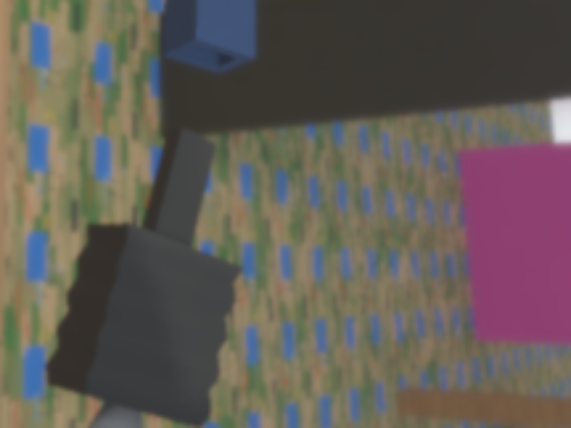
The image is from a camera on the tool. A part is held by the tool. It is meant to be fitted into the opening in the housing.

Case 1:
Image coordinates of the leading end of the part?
(192, 136)
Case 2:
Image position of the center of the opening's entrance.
(208, 57)
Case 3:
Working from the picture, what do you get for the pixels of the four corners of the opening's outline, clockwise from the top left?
(178, 55), (198, 46), (237, 58), (217, 67)
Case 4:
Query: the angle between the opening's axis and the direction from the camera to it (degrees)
68.1°
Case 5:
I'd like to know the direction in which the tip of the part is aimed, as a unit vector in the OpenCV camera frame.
[0.26, -0.90, 0.35]
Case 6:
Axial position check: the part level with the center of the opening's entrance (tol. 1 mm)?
no
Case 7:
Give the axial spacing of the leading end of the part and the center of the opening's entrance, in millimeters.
9.0 mm
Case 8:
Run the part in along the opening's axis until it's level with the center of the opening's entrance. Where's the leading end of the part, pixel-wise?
(195, 52)
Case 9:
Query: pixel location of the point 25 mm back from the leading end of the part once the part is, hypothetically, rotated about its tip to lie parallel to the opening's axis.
(182, 407)
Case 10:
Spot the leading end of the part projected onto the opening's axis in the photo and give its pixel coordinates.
(205, 140)
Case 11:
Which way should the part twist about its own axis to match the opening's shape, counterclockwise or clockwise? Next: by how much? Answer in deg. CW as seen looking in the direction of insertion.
Hard to tell from this view: somewhere between 5.0° clockwise and 22.0° counterclockwise. I'd look again from closer, or from another side.
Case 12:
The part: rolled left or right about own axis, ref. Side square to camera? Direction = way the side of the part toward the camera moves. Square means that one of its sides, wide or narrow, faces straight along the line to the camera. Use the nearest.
right
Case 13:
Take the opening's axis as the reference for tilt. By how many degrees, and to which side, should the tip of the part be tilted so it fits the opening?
11.7° to the left
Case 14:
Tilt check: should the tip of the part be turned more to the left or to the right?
left
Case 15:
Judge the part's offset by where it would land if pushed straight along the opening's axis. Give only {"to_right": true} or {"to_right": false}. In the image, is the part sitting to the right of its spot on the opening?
{"to_right": false}
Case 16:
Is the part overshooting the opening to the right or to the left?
left
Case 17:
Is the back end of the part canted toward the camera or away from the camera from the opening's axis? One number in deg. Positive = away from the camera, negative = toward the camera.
0.5
